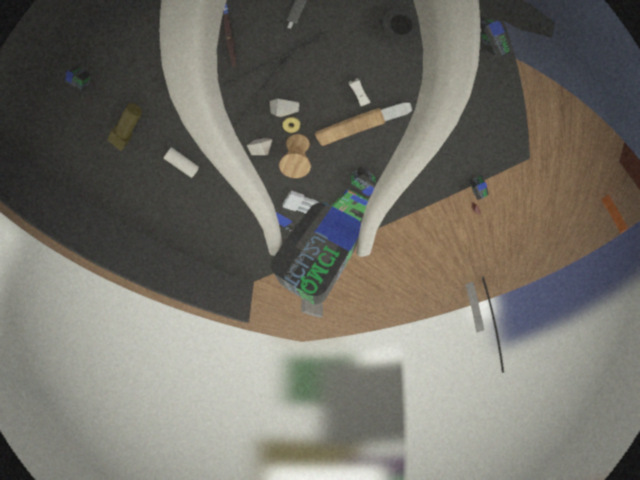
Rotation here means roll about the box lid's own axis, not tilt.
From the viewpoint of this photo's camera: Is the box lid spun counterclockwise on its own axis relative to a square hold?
No
